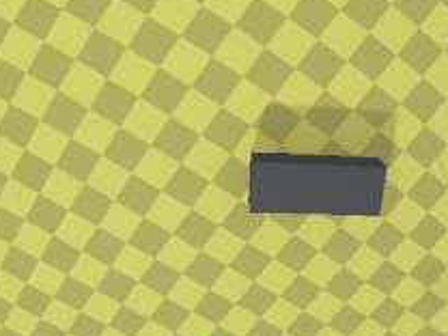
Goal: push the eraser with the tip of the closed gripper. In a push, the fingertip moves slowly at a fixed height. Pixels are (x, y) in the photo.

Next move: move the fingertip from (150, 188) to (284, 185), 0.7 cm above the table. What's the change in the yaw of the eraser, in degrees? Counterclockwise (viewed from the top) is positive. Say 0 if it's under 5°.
0
